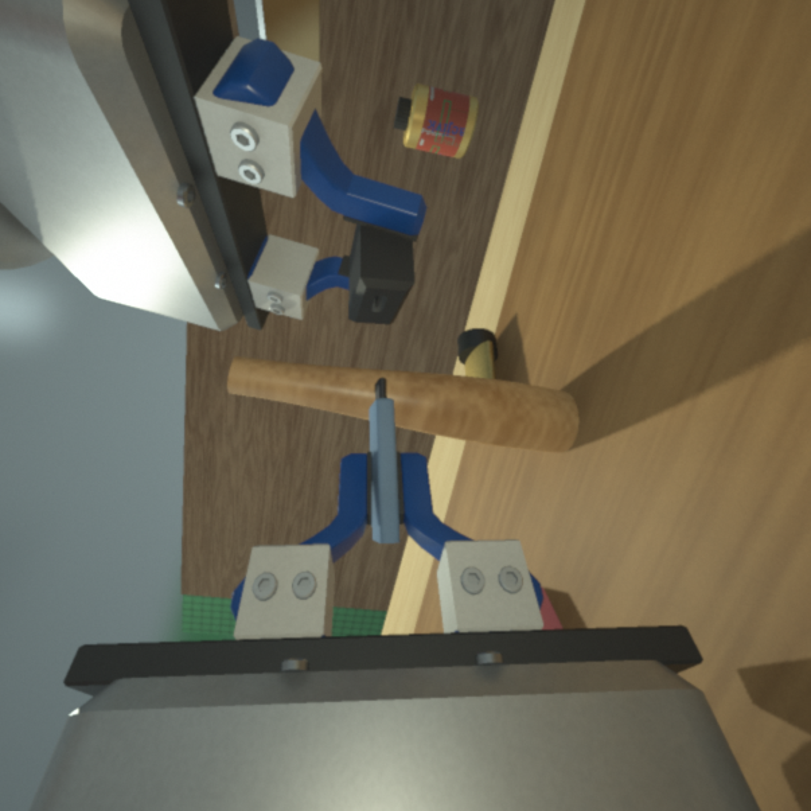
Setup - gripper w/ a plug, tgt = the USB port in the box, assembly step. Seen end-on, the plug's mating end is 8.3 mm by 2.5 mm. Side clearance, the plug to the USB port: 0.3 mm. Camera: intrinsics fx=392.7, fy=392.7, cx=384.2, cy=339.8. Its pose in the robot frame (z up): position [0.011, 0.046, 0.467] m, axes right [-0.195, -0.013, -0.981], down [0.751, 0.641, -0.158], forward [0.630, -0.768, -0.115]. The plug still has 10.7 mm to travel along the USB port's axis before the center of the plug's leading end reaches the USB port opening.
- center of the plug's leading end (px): (380, 381)
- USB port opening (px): (379, 304)
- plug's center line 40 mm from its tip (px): (385, 523)
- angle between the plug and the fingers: 27 degrees
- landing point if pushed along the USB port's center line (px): (379, 348)
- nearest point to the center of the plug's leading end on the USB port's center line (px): (379, 344)
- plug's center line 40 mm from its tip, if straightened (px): (382, 523)
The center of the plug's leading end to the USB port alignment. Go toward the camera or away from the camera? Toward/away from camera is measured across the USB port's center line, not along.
toward
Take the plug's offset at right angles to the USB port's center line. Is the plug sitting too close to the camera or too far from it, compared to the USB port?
Too far
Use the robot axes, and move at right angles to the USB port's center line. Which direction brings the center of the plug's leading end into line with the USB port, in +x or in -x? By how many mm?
-x, 26.7 mm
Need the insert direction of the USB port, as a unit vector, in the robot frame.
[-0.45, -0.88, 0.12]
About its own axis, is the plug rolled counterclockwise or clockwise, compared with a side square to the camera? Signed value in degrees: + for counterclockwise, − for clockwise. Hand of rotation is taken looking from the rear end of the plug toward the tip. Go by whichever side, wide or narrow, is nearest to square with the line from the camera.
-12
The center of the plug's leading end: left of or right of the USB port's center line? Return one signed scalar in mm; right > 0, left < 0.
0.0
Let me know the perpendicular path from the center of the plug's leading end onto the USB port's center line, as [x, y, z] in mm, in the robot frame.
[-26.7, 14.3, 5.0]
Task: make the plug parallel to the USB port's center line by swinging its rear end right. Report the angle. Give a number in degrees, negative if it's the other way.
-1
